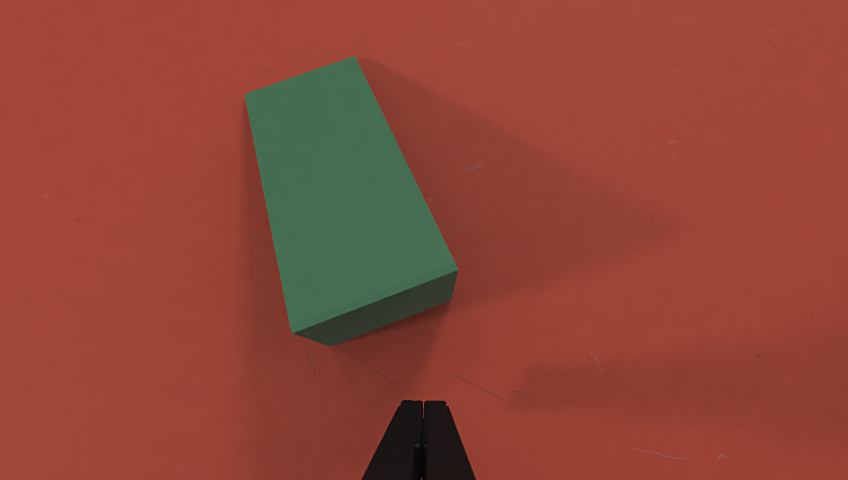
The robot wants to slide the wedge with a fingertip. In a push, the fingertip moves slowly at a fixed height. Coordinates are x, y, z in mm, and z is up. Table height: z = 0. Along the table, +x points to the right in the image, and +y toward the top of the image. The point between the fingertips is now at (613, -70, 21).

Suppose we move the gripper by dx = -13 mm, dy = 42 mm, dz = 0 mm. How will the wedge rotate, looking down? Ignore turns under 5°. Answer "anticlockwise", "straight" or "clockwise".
straight
